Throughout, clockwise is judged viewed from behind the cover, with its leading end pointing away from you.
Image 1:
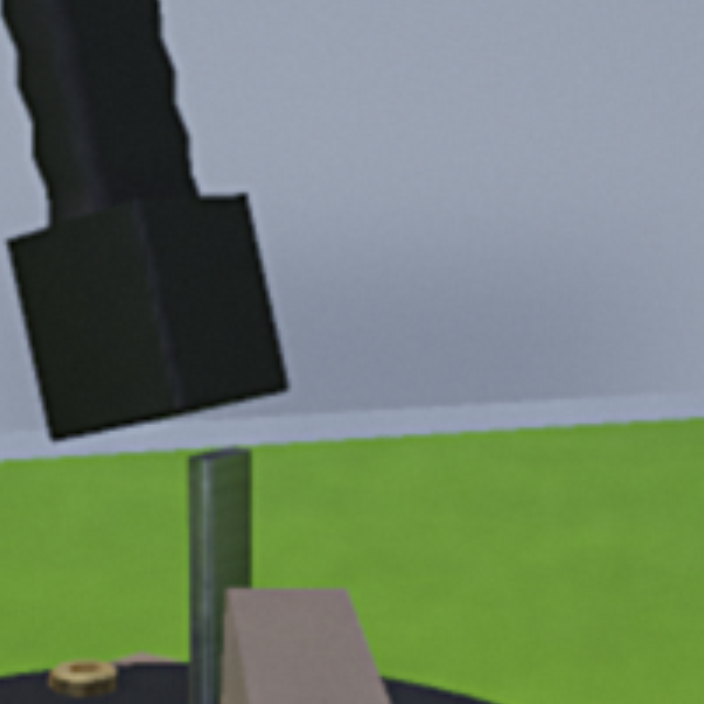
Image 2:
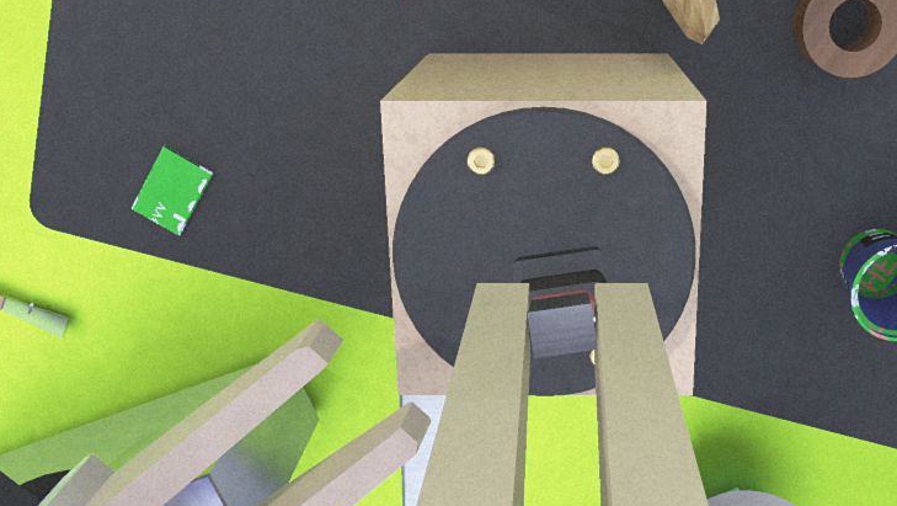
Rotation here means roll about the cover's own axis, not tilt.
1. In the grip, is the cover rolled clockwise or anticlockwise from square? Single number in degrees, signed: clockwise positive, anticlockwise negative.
-8
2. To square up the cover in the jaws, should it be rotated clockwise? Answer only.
Yes
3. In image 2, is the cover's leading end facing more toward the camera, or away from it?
Away
